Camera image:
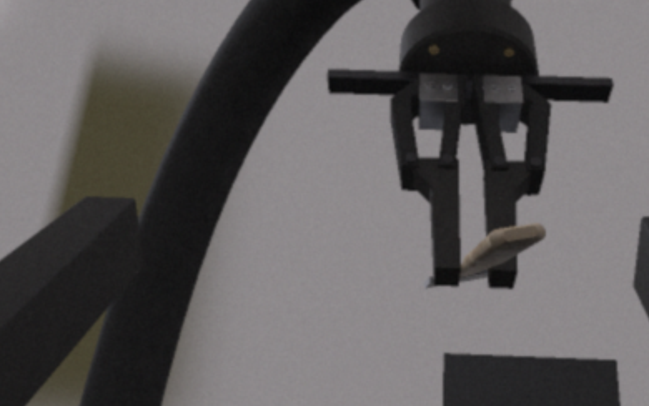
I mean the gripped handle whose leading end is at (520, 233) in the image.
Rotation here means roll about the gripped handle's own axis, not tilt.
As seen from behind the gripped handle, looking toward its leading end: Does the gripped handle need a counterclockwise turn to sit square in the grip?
yes
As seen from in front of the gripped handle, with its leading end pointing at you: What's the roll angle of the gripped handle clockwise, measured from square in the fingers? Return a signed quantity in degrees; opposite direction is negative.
-12
